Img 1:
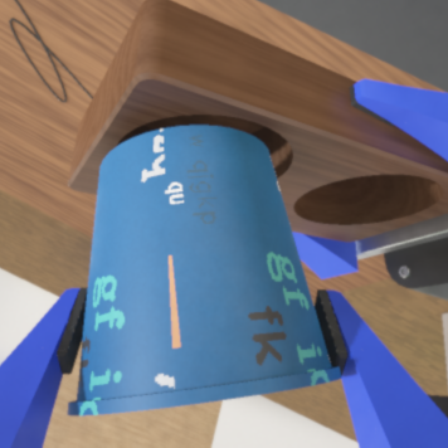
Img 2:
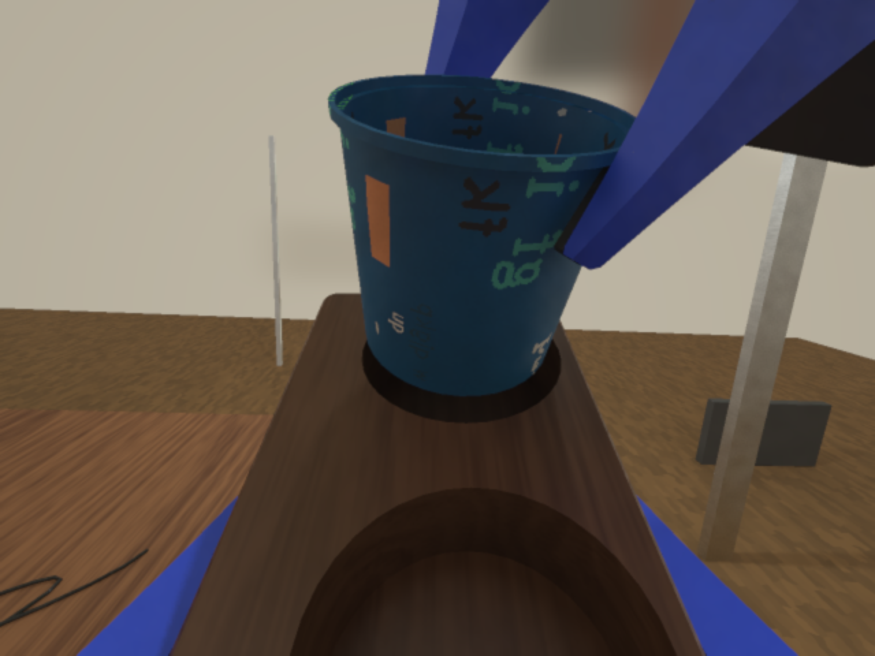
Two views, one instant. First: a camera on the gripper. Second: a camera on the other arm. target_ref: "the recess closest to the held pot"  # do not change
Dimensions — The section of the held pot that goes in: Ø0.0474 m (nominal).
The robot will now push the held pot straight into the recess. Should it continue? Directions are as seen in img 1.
No. Tilt the held pot's tail end 7° left, pivoting on its leading end. Shift the held pot 4.9 mm right and 1.4 mm away from the camera. Then push it straight in.
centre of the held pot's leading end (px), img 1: (186, 171)
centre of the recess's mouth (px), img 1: (204, 162)
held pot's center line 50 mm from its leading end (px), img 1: (205, 374)
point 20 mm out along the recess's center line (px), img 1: (203, 230)
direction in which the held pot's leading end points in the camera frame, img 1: [-0.11, -0.86, 0.49]
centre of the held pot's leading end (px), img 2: (456, 327)
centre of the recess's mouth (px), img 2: (460, 350)
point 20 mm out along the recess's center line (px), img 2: (463, 281)
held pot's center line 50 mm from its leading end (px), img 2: (483, 125)
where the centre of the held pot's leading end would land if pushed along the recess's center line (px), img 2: (456, 338)
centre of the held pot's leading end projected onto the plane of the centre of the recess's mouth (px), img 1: (187, 160)

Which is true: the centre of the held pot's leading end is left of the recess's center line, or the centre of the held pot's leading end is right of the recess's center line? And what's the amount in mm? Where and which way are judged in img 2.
left, 1.3 mm

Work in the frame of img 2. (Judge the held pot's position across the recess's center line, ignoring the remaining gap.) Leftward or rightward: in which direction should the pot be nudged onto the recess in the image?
Rightward
